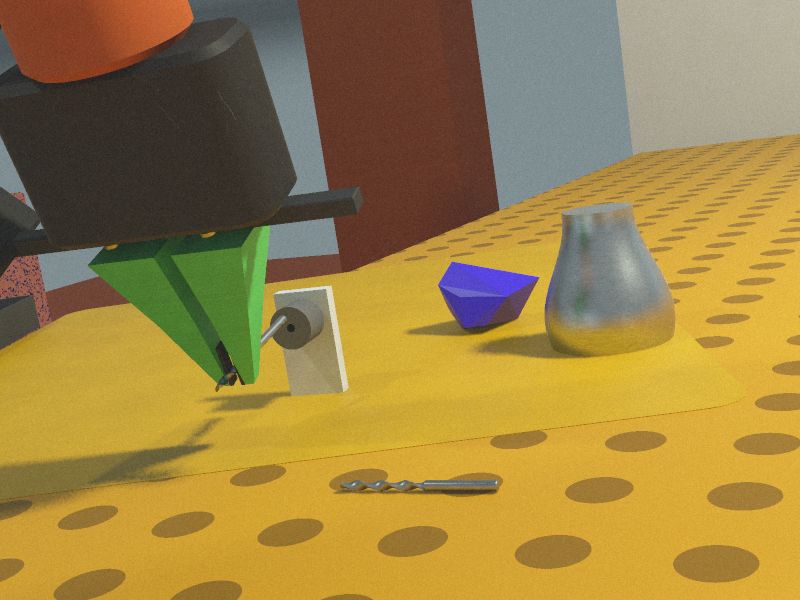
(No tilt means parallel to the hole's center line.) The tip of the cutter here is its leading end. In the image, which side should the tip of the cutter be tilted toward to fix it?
Left

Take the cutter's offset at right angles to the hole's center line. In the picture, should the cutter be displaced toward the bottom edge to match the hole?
Yes

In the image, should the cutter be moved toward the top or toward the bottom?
Bottom

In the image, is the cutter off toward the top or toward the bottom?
Top

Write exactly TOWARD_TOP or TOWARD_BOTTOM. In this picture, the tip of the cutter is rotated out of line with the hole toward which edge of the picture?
TOWARD_TOP

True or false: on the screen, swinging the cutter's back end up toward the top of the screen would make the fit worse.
False

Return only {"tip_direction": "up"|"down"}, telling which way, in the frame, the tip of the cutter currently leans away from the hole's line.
{"tip_direction": "up"}
